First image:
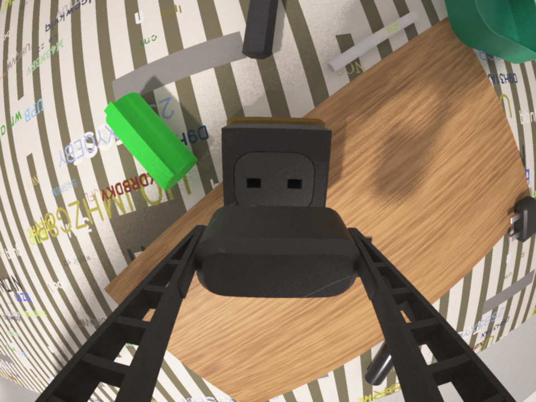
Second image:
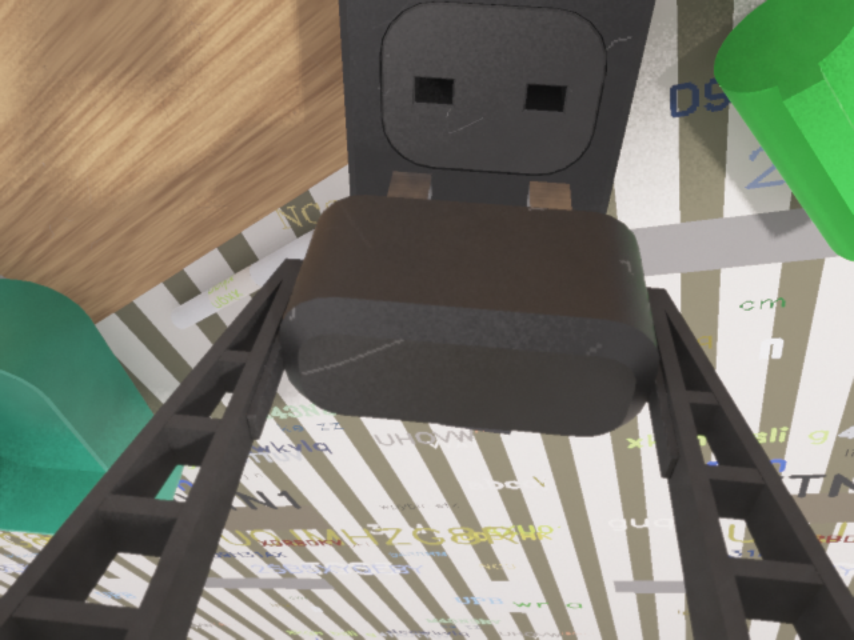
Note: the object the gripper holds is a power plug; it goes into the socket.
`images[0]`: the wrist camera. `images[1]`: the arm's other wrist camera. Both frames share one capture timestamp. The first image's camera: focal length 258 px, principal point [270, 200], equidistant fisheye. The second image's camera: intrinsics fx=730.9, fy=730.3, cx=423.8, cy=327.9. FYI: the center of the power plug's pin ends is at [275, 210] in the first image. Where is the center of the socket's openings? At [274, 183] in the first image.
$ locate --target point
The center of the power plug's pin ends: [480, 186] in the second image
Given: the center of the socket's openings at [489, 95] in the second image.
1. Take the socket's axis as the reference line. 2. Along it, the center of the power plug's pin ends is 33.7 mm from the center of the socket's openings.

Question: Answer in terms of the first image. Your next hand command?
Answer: Shift the power plug 0.6 mm toward the camera. Then slide it straight in.
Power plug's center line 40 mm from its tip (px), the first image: [277, 268]
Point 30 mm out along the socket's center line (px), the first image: [274, 205]
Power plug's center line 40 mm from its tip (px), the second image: [465, 363]
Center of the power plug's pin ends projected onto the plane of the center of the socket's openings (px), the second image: [488, 92]
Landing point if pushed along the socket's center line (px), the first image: [274, 184]

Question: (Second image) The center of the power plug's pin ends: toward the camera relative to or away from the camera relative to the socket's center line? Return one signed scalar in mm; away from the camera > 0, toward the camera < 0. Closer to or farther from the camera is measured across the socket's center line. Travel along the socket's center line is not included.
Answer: -0.5
